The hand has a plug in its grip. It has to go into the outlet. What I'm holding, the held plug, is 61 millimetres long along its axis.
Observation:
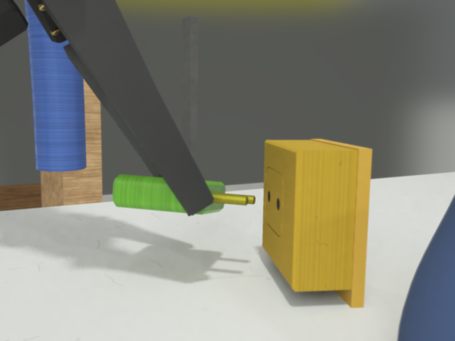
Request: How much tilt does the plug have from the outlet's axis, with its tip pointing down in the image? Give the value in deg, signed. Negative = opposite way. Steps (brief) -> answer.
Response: Tip at [251, 200]
50 mm back along its center line: [151, 192]
If it were straight, that would be at [142, 201]
The difference has a component of 9.8 px up in the image
At about 2.12 px/mm, that's 9.8 / 2.12 = 4.6 mm
Its back end leans asin(4.6 / 50) = 5° that way, so its tip points down in the image
So: 5

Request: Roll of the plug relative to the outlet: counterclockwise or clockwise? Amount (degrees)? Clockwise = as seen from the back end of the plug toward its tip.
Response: 9° counterclockwise

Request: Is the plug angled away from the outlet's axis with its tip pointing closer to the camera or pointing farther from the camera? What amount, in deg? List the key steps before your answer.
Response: If it were straight, the plug would be seen about 80° from end-on
It's seen about 100° from end-on
Its back end leans 100 - 80 = 20° farther from the camera, so its tip points closer to the camera
So: 20° closer

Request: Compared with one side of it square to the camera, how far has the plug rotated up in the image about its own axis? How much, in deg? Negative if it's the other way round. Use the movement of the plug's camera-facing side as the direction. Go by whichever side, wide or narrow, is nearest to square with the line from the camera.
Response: -2
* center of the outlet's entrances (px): [273, 200]
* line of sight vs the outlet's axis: 77°
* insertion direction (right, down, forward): [0.99, 0.00, 0.13]
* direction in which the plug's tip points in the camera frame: [0.97, 0.07, -0.23]
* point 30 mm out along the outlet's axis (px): [209, 200]
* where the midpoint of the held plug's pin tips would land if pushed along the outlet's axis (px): [273, 200]
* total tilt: 22°
